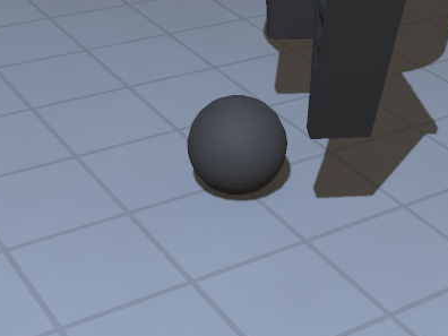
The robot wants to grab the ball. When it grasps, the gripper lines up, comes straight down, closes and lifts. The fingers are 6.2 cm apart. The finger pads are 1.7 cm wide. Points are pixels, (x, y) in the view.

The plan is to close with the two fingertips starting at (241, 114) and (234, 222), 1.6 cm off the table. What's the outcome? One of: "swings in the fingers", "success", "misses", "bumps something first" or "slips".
success
